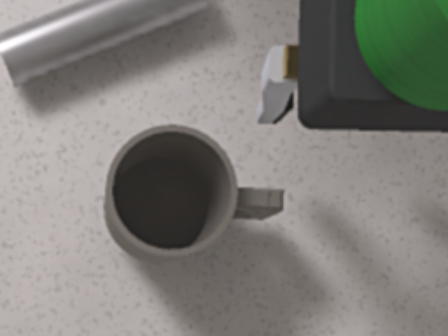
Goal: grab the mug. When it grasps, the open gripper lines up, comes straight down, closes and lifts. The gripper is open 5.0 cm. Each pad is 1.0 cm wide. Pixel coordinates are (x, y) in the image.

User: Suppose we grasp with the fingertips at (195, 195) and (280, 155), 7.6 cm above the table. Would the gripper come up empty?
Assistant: No.
